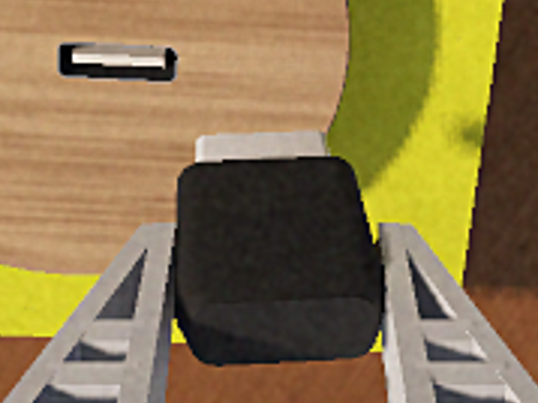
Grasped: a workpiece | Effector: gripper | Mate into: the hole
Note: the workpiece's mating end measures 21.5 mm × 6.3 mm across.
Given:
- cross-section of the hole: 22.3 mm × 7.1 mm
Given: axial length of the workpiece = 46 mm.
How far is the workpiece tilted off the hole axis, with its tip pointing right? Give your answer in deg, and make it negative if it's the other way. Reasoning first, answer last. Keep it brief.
Tip at (261, 148)
30 mm back along its center line: (275, 255)
If it were straight, that would be at (259, 267)
The difference has a component of 13.4 px right
At about 7.08 px/mm, that's 13.4 / 7.08 = 1.9 mm
Its rear end leans asin(1.9 / 30) = 4° that way, so its tip points left
Final answer: -4

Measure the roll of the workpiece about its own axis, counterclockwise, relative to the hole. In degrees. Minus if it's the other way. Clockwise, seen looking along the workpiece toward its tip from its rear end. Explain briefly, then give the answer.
Across its tip, its midline runs from (197, 151) to (325, 146)
Matched to the hole, that would run from (197, 148) to (325, 149)
So it's rolled about 3° counterclockwise
Final answer: 3

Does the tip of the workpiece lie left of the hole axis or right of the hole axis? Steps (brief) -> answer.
Tip at (261, 148), hole at (117, 62)
Gap along the axis ≈ 25.2 mm
Pushed straight in, it lands at (263, 75)
Its miss has a component of 146.2 px right
Scale that way ≈ 5.3 px/mm
Offset = 146.2 / 5.3 = 27.6 mm
Final answer: Right

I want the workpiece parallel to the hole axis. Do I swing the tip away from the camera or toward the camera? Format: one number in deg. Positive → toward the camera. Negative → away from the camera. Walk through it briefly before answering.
If it were straight, the workpiece would be seen about 33° from end-on
It's seen about 29° from end-on
Its rear end leans 33 - 29 = 4° toward the camera, so its tip points away from the camera
Final answer: 4

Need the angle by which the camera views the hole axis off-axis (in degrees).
29

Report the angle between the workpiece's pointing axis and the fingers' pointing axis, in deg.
7
